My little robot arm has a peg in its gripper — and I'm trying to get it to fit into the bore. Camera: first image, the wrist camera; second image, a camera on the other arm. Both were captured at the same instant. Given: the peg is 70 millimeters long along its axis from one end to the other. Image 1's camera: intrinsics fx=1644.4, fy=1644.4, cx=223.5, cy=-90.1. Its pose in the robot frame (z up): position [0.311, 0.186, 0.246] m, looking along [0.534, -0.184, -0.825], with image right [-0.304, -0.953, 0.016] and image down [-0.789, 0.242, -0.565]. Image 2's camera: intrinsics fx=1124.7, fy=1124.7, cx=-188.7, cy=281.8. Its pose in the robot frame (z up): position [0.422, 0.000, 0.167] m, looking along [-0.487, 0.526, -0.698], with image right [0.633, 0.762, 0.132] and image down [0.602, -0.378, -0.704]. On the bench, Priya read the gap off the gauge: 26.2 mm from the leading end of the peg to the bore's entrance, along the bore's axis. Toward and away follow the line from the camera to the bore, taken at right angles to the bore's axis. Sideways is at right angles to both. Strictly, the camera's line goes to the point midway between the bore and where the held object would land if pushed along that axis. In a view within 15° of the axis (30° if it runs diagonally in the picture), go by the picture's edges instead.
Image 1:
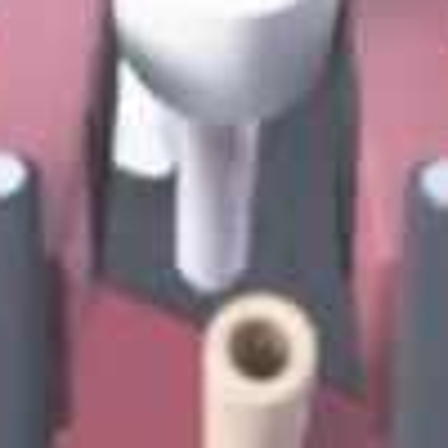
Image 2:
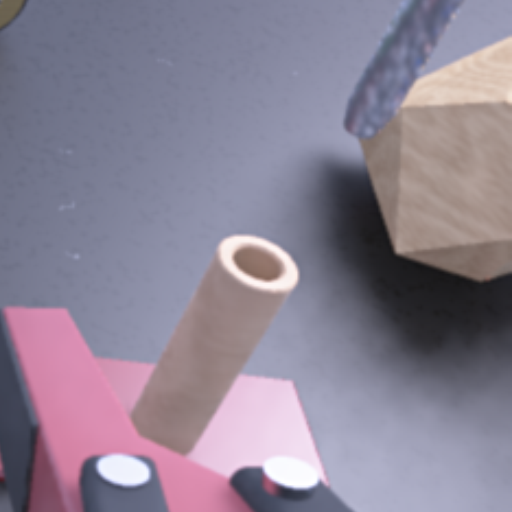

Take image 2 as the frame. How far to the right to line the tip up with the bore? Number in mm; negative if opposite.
-3.0
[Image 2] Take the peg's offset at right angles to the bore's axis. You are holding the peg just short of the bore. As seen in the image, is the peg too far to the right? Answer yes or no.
Yes
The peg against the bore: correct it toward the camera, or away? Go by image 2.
toward the camera
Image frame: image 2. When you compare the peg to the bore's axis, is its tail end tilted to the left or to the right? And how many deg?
0°
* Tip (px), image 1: [211, 270]
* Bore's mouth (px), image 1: [262, 347]
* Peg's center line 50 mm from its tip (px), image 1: [223, 45]
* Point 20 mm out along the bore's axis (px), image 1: [268, 286]
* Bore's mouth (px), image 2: [258, 262]
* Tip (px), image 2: [358, 129]
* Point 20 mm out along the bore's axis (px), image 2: [311, 169]
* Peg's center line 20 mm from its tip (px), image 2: [424, 15]
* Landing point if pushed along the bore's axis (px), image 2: [285, 253]
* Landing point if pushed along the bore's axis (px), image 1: [209, 352]
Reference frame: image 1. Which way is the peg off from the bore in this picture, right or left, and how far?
Left, 6.4 mm
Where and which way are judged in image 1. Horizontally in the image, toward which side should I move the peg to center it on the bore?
The right.
